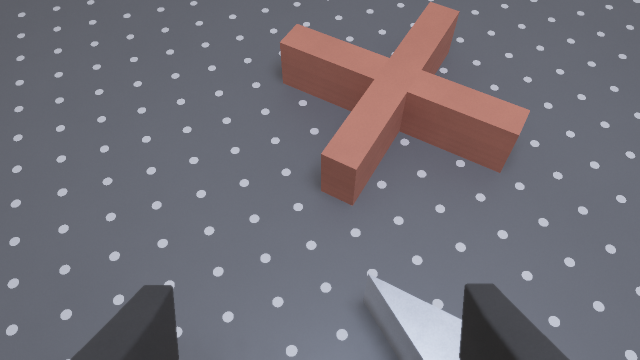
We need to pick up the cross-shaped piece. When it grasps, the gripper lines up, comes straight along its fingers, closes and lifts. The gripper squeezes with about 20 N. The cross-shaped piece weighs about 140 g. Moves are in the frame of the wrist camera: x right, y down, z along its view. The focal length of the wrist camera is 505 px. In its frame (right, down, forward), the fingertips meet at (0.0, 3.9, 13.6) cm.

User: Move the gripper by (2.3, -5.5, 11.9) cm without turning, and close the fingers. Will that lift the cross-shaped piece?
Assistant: Yes

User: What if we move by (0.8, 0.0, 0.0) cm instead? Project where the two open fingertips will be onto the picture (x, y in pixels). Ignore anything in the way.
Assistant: (207, 323) and (492, 322)
